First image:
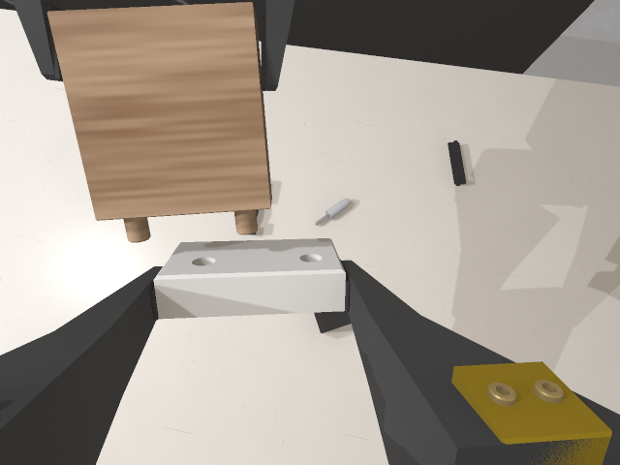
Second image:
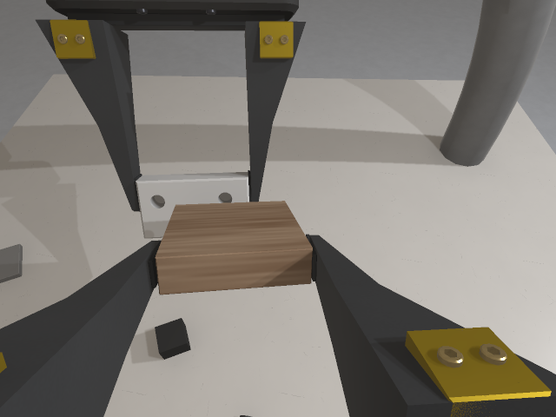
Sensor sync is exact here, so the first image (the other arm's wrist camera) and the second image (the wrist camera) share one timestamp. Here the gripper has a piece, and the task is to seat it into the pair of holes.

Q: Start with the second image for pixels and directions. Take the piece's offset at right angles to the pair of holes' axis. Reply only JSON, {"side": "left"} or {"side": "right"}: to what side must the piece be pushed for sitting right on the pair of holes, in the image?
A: {"side": "left"}
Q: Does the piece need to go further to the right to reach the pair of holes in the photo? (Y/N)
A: N
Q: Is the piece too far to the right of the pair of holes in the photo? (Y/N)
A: Y
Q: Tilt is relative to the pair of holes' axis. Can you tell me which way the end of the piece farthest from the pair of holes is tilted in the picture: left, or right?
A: Right
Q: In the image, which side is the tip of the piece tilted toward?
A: Left
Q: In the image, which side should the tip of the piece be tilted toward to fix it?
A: Right
